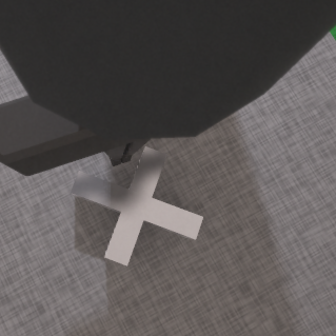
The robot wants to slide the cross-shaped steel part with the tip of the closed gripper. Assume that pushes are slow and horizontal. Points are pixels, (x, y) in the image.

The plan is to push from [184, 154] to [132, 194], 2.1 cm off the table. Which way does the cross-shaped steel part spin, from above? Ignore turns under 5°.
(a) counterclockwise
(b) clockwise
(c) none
a
